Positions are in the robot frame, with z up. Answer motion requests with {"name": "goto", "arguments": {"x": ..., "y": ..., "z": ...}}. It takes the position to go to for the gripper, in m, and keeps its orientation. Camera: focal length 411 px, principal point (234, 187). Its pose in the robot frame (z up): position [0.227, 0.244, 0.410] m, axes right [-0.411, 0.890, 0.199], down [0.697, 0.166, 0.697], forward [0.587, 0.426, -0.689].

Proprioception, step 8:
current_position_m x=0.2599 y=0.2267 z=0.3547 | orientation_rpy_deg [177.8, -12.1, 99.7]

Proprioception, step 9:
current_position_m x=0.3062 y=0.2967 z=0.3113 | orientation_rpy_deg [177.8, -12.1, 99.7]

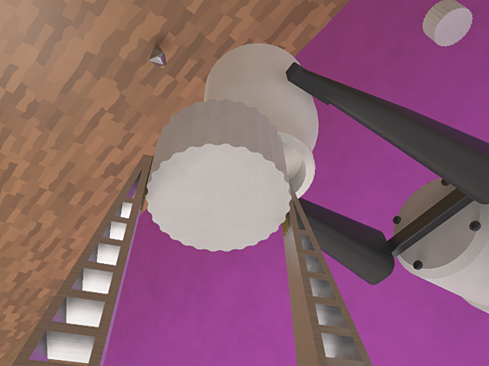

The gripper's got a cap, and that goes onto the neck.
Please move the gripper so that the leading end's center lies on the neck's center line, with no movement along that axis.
{"name": "goto", "arguments": {"x": 0.3078, "y": 0.3140, "z": 0.3151}}
